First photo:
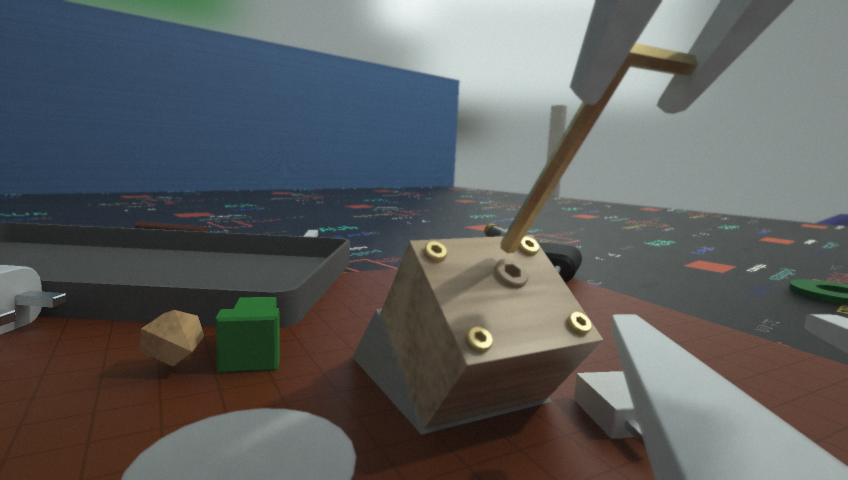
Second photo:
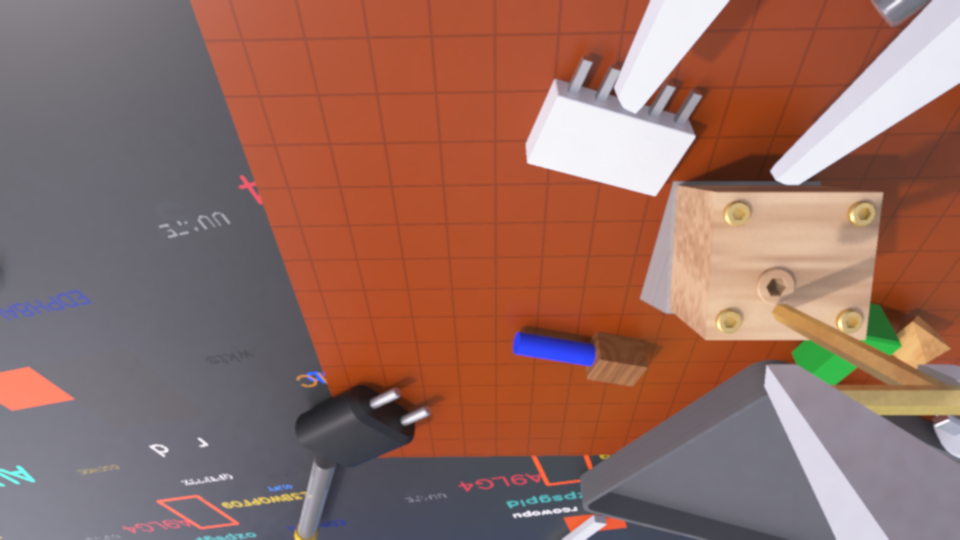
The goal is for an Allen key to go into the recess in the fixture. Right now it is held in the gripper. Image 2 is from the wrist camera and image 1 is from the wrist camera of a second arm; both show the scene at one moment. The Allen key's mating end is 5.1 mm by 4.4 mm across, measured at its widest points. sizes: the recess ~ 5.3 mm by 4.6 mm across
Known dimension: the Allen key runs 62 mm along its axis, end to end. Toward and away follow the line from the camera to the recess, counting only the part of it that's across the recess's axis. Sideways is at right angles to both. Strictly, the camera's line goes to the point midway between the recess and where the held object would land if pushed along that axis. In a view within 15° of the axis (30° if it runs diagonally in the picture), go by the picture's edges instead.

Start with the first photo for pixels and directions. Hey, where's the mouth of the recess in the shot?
[512, 270]
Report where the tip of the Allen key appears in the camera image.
[507, 248]
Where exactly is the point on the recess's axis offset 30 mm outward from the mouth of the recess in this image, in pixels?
[564, 189]
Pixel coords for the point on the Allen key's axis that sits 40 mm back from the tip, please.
[577, 130]
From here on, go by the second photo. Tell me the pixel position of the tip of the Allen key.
[780, 311]
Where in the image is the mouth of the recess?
[776, 287]
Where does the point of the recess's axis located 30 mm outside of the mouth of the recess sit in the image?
[840, 316]
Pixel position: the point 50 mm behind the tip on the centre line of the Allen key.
[908, 380]
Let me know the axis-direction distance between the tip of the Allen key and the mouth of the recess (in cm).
0.29 cm
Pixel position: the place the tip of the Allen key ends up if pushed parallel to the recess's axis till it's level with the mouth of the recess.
[775, 309]
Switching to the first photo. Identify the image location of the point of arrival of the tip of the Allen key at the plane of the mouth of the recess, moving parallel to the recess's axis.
[502, 255]
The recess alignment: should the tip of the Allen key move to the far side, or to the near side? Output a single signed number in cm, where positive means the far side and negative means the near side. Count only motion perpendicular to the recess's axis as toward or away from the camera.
-0.37
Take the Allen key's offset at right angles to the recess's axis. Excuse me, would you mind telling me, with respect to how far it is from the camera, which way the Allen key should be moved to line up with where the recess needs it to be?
Nearer the camera
